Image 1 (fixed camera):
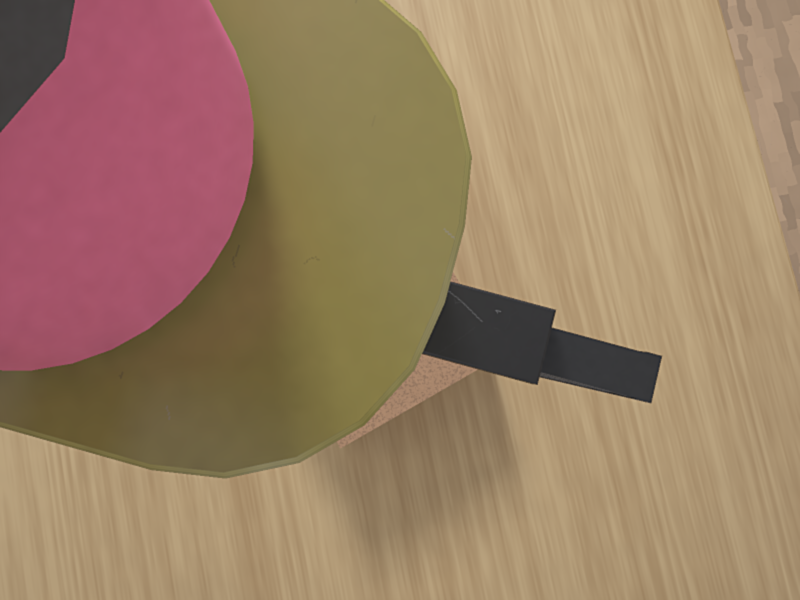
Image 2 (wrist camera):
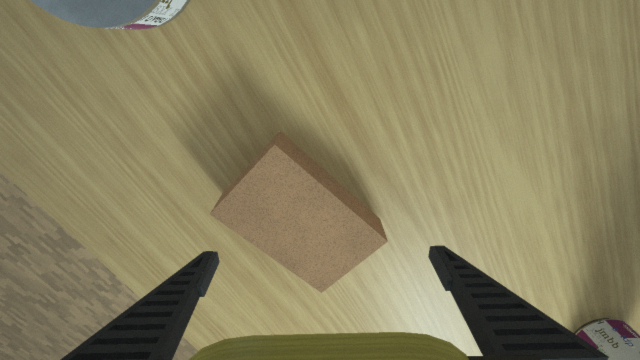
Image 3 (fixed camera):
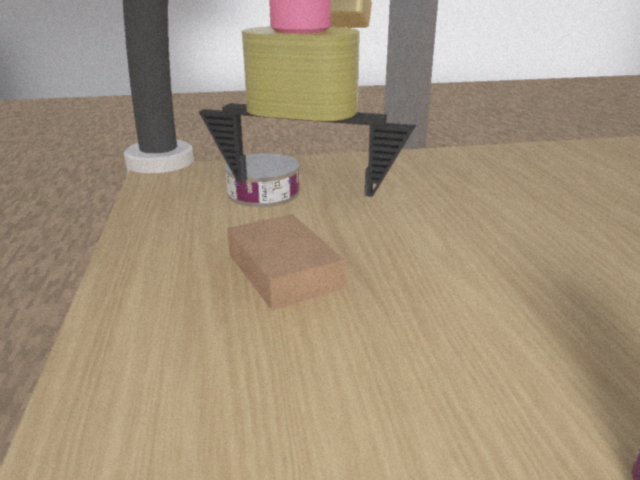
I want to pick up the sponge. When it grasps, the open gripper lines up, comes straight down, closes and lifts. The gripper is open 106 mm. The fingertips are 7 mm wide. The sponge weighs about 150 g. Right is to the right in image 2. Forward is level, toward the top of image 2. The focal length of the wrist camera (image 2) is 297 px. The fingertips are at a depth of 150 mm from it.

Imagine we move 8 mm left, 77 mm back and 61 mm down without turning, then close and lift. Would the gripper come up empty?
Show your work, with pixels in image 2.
Open fingertips: [246, 282] and [378, 279]
Their height above the table: 14 mm
Way in: clear.
The fingers overlap it by 15 mm from their tips.
They meet a corner or a slope.
That's too steep for friction to hold.
Answer: Yes

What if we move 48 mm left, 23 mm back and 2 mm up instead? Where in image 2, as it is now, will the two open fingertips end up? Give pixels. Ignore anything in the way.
[134, 292] and [333, 287]

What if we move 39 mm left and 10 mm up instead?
[129, 270] and [352, 265]

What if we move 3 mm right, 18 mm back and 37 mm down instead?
[245, 240] and [409, 236]
